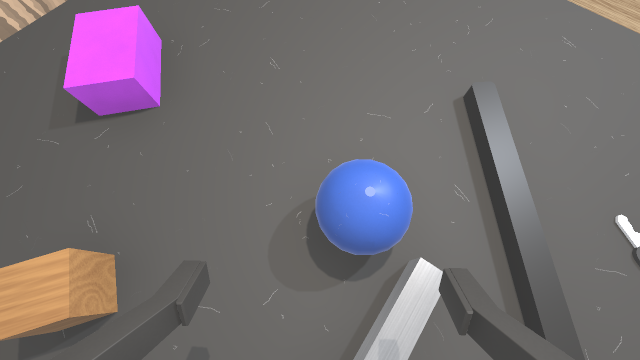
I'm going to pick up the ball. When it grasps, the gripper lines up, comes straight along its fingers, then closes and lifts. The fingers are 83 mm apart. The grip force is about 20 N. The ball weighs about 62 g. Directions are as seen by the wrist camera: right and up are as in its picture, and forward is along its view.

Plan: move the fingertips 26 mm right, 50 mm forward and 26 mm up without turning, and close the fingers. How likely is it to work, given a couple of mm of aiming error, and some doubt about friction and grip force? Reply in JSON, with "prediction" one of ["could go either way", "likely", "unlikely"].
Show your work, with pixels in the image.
Open fingertips: (294, 193) and (449, 196)
Their height above the table: 53 mm
Way in: clear.
The fingers overlap it by 9 mm from their tips.
They meet a corner or a slope.
That's too steep for friction to hold.
Answer: {"prediction": "unlikely"}

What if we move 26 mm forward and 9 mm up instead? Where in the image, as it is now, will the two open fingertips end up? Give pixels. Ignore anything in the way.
(231, 232) and (415, 237)

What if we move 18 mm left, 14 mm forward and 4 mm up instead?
(177, 250) and (380, 256)
